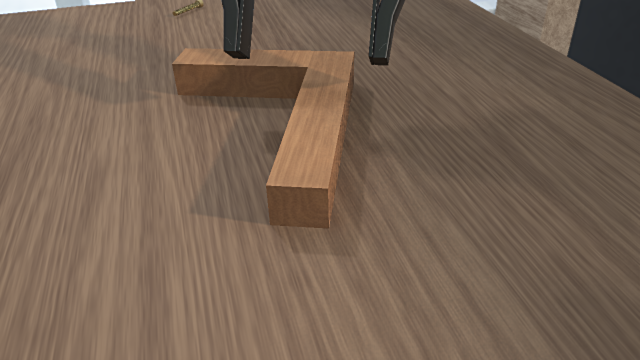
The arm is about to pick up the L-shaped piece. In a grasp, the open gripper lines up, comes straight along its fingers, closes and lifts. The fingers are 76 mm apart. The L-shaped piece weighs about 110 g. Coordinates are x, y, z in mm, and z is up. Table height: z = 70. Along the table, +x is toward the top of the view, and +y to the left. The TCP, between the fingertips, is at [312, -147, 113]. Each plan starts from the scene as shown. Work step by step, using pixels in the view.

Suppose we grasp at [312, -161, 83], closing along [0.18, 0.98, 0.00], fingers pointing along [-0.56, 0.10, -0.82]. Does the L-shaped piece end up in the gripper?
Open fingertips: [273, 99] and [392, 106]
Their height above the table: 13 mm
Way in: clear.
The fingers overlap it by 20 mm from their tips.
Width at the pads: 28 mm
Once gripped, the pads press on it head-on.
Weight: about 110 g
Center of mass: [289, 102]
The pads can hold that.
Answer: Yes.

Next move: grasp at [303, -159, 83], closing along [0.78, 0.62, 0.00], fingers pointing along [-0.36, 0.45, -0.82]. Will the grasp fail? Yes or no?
Open fingertips: [292, 89] and [370, 132]
Their height above the table: 13 mm
Way in: a finger hits the L-shaped piece at [309, 64].
Answer: Yes

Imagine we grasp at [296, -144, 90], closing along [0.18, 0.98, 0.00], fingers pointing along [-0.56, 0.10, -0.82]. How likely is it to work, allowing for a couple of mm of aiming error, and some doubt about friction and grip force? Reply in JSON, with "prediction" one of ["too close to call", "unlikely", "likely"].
Open fingertips: [241, 101] and [365, 108]
Their height above the table: 20 mm
Way in: clear.
The fingers overlap it by 12 mm from their tips.
Width at the pads: 28 mm
Once gripped, the pads press on it head-on.
Weight: about 110 g
Center of mass: [289, 102]
The pads can hold that.
Answer: {"prediction": "likely"}

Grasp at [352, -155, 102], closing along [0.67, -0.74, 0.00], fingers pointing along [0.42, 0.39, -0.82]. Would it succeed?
Open fingertips: [275, 66] and [359, 35]
Their height above the table: 32 mm
Way in: clear.
Between the pads: nothing. They close 3 mm short of it.
Answer: No

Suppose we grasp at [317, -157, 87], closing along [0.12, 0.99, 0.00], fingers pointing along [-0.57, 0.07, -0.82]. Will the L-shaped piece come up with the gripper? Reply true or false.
Open fingertips: [265, 92] and [385, 95]
Their height above the table: 17 mm
Way in: clear.
The fingers overlap it by 16 mm from their tips.
Width at the pads: 28 mm
Once gripped, the pads press on it head-on.
Weight: about 110 g
Center of mass: [289, 102]
The pads can hold that.
Answer: true

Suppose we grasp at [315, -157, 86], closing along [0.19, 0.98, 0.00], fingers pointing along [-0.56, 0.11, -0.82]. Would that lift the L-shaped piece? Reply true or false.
Open fingertips: [266, 92] and [385, 99]
Their height above the table: 16 mm
Way in: clear.
The fingers overlap it by 16 mm from their tips.
Width at the pads: 29 mm
Once gripped, the pads press on it head-on.
Weight: about 110 g
Center of mass: [289, 102]
The pads can hold that.
Answer: true

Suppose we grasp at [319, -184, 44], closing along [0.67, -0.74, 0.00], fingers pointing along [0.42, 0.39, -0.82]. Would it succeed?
Open fingertips: [325, 171] and [403, 129]
Their height above the table: -26 mm
Way in: a finger hits the L-shaped piece at [340, 122].
Answer: No.

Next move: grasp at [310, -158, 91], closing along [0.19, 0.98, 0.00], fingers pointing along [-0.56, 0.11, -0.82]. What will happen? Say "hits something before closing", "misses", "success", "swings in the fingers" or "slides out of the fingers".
Open fingertips: [267, 89] and [388, 96]
Their height above the table: 21 mm
Way in: clear.
The fingers overlap it by 11 mm from their tips.
Width at the pads: 29 mm
Once gripped, the pads press on it head-on.
Weight: about 110 g
Center of mass: [289, 102]
The pads can hold that.
Answer: success
